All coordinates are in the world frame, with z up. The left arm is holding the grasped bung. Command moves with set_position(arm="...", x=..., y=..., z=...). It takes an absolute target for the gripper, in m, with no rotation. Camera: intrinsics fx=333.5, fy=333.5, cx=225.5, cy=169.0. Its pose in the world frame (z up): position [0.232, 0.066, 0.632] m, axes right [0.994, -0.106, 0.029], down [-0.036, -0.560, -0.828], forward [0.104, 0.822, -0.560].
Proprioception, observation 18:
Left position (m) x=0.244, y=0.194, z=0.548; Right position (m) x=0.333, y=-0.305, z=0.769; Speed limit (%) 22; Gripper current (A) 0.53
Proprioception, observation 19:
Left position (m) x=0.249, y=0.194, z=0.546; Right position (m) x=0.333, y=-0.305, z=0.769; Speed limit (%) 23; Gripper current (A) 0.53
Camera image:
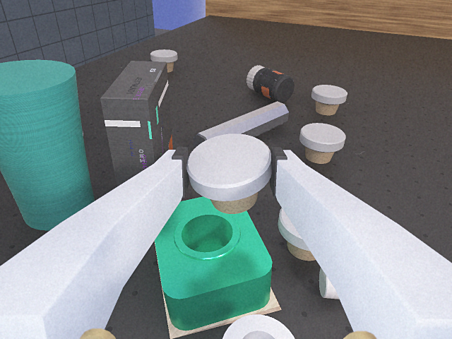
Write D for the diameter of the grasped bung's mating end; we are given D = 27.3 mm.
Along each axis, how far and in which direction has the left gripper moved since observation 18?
x=0.005, y=0.000, z=-0.002

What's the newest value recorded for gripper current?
0.53 A

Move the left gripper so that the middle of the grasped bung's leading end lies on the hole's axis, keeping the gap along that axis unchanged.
set_position(arm="left", x=0.234, y=0.196, z=0.545)
